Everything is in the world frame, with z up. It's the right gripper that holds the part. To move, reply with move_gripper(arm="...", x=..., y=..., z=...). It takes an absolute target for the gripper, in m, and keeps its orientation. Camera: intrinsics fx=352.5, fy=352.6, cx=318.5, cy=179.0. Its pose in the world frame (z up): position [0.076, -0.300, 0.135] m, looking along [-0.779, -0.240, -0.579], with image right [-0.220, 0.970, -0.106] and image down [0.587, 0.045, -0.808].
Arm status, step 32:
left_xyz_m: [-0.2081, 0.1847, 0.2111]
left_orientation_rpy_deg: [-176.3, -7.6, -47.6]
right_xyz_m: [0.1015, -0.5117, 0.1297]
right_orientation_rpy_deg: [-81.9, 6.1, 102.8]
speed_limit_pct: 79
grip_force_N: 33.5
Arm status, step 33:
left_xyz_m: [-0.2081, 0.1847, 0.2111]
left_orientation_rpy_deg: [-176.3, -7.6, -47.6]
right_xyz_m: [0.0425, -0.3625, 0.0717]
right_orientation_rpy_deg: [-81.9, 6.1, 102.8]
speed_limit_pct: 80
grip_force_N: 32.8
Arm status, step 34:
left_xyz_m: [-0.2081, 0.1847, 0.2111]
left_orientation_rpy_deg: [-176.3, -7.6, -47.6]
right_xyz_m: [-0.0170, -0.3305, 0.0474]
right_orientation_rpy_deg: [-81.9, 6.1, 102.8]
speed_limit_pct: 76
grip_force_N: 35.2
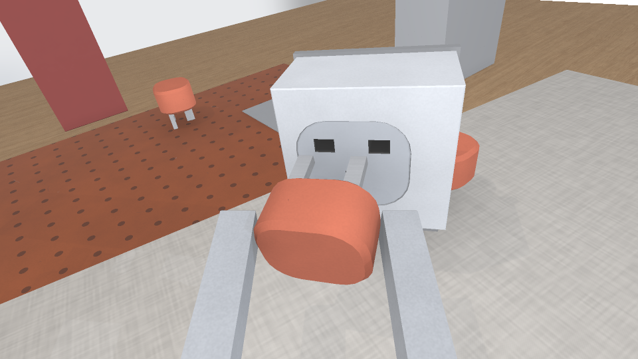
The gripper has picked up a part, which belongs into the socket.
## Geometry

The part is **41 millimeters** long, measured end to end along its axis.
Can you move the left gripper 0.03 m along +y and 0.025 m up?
move_gripper(arm="left", x=-0.2081, y=0.2147, z=0.2361)
